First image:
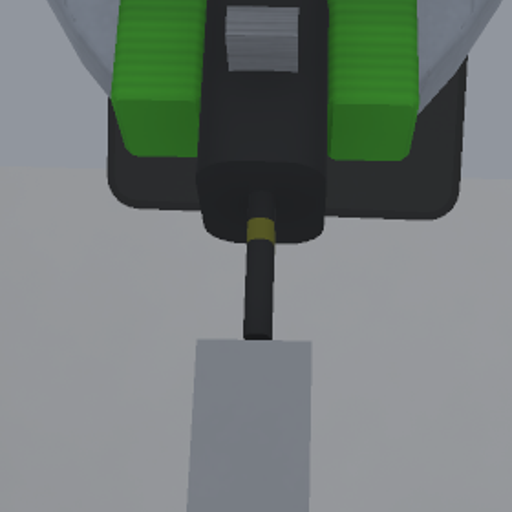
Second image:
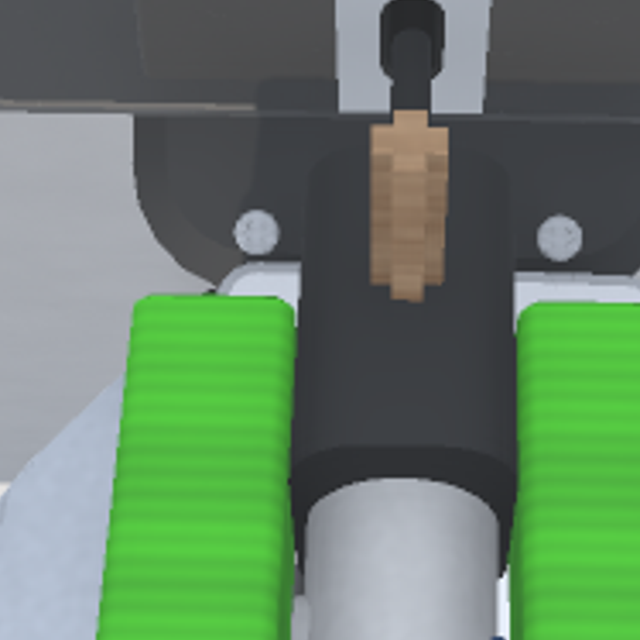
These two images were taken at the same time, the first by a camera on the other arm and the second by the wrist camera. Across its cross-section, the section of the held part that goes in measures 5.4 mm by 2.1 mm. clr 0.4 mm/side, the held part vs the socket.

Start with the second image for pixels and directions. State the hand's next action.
It's lined up and straight, so guide it straight in.
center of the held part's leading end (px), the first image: (257,344)
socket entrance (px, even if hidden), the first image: (256,364)
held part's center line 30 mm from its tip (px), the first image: (269,15)
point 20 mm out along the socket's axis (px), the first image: (265,133)
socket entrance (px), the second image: (412,40)
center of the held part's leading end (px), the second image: (411,63)
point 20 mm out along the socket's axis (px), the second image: (405,353)
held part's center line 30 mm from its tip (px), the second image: (401,570)
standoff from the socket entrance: 1.6 mm
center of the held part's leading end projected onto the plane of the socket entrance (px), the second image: (412,40)
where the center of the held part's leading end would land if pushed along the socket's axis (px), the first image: (256,364)
